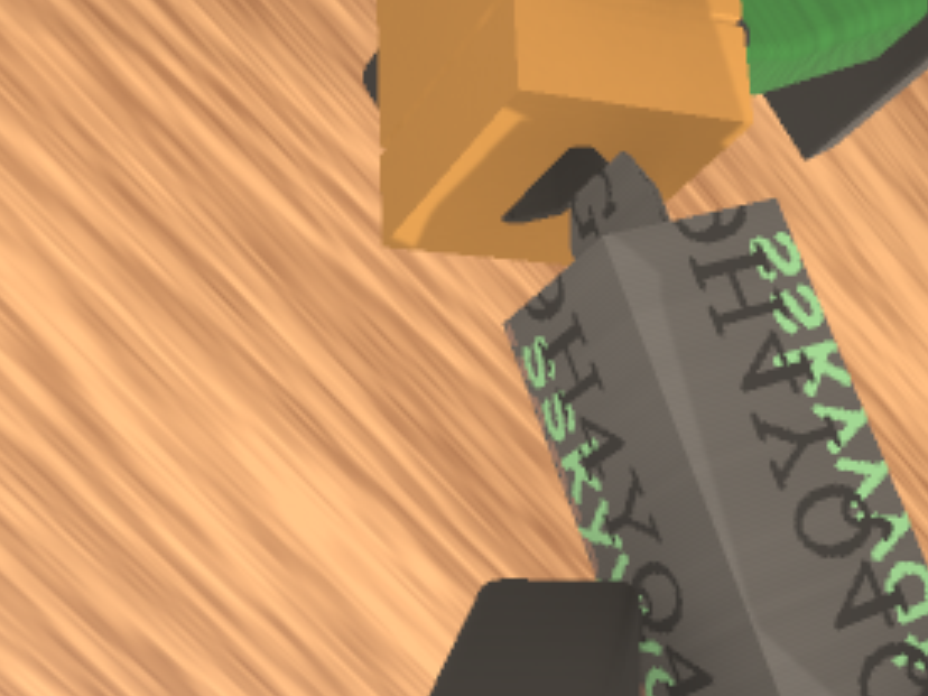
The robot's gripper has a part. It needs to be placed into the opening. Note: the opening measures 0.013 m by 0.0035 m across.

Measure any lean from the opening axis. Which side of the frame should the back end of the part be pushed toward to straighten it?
Left
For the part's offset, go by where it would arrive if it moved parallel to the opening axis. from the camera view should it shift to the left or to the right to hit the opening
to the left
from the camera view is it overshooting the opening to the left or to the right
to the right
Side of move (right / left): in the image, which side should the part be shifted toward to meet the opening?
Left
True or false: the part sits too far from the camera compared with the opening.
False
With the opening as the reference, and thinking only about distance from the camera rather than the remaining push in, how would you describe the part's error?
Closer to the camera than the target
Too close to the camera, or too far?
Too close.
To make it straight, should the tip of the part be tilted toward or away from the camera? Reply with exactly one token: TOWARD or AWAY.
AWAY
